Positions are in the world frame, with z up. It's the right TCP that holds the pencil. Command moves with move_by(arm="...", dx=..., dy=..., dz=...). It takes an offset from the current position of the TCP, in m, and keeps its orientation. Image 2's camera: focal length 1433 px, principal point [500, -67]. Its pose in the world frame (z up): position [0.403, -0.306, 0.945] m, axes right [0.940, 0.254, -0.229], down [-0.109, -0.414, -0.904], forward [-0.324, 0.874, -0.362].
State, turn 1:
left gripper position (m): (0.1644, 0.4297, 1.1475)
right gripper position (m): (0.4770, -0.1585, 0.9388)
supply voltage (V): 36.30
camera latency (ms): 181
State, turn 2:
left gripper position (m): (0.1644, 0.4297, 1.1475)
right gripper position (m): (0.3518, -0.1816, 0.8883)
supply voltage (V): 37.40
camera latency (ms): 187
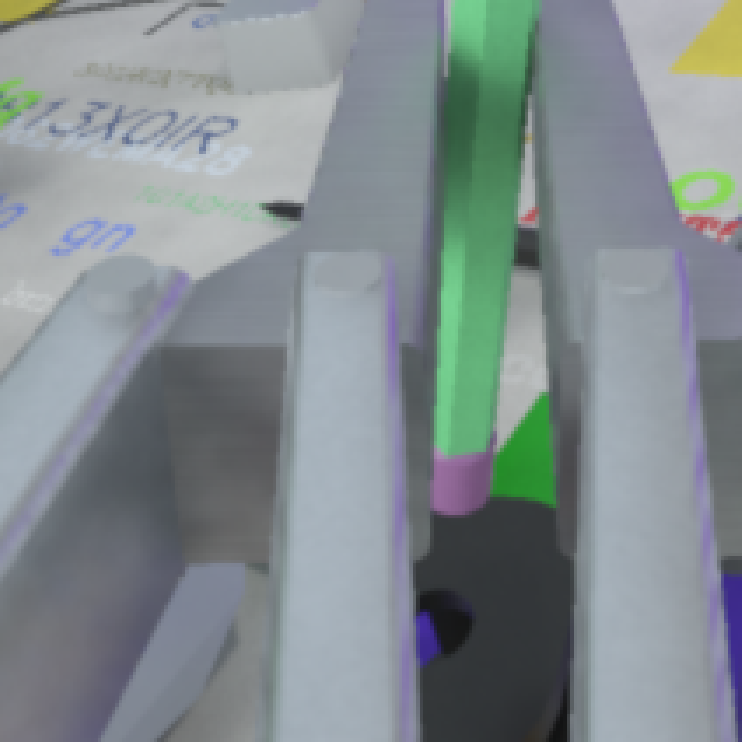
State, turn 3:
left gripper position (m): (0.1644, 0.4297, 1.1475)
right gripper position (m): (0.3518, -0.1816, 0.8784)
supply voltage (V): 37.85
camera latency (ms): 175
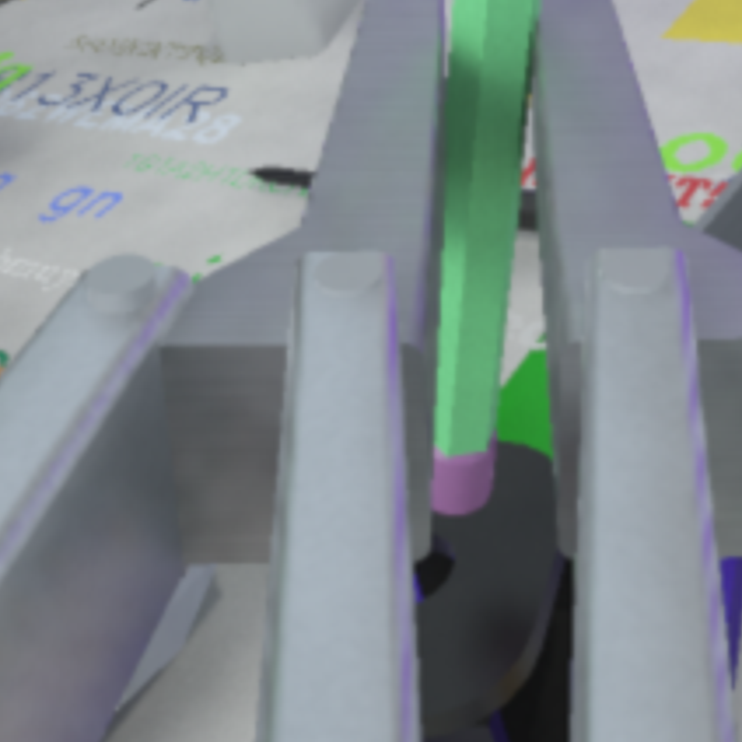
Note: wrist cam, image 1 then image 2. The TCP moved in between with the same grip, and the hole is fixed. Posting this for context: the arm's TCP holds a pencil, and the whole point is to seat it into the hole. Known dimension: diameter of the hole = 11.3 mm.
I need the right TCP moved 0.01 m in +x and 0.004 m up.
move_by(arm="right", dx=0.0100, dy=0.0000, dz=0.0040)

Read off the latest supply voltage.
37.85 V
